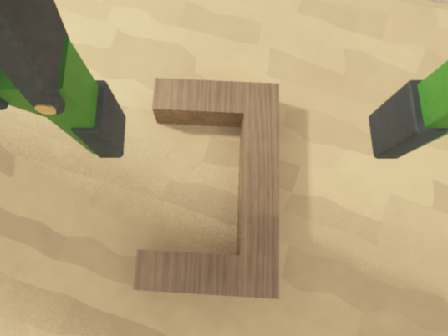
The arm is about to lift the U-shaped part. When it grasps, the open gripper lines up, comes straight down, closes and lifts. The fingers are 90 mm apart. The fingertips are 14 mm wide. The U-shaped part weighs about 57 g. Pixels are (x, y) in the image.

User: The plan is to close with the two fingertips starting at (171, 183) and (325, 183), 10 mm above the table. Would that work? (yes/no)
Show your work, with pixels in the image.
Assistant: Way in: clear.
The fingers overlap it by 10 mm from their tips.
Width at the pads: 20 mm
Once gripped, the pads press on it head-on.
Weight: about 57 g
Center of mass: (227, 183), 18 mm horizontally from the middle of where it's gripped
The pads can hold that.
Answer: yes
